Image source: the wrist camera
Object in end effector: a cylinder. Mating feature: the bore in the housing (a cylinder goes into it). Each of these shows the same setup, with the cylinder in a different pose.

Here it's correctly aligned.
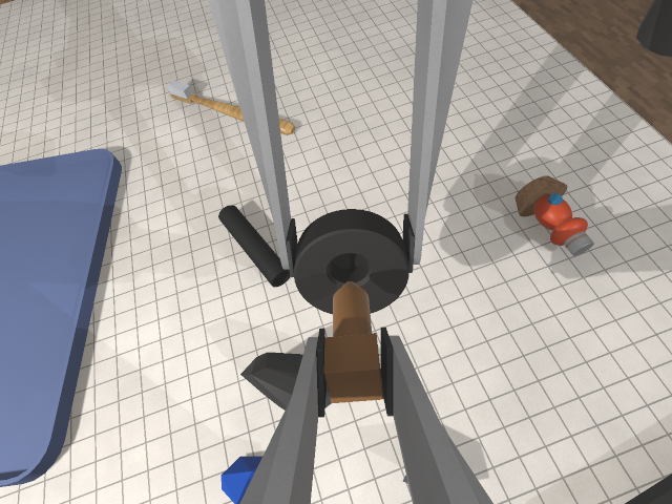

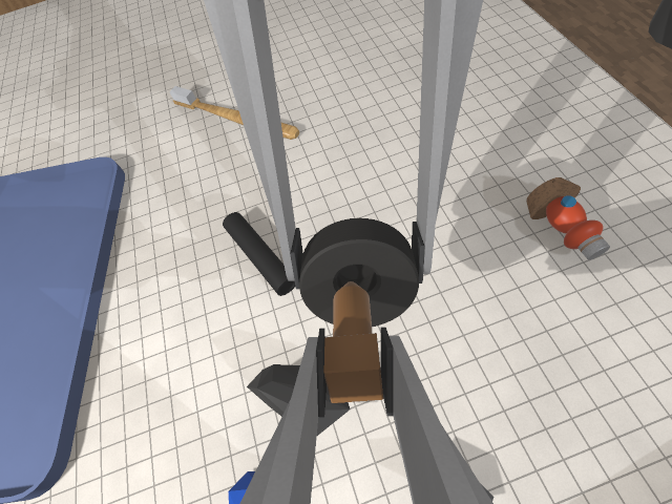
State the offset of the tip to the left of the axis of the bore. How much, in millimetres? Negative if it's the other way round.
2.5
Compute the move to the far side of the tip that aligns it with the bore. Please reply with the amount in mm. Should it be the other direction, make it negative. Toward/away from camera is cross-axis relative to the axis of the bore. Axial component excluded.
-0.1
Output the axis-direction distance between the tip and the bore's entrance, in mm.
1.2 mm

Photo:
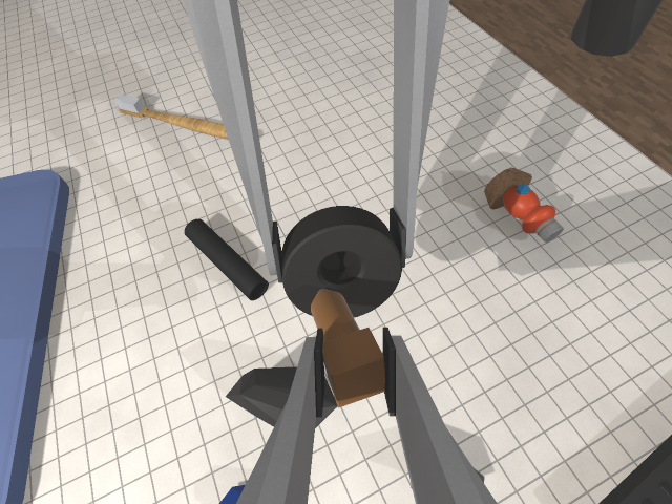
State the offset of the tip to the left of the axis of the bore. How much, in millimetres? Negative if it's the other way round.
9.3
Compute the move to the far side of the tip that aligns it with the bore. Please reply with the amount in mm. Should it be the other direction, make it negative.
-6.9
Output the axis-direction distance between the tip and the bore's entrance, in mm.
2.7 mm

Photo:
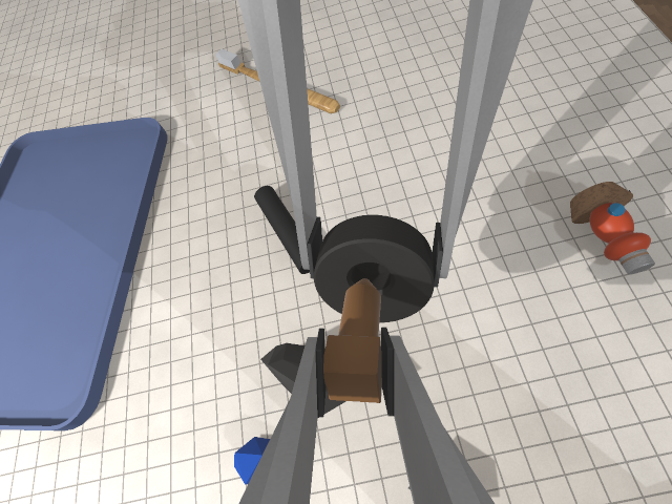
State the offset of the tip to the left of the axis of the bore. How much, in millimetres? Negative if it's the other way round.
2.1
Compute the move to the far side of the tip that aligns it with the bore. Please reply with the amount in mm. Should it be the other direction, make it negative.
0.5
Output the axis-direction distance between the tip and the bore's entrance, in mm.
1.9 mm
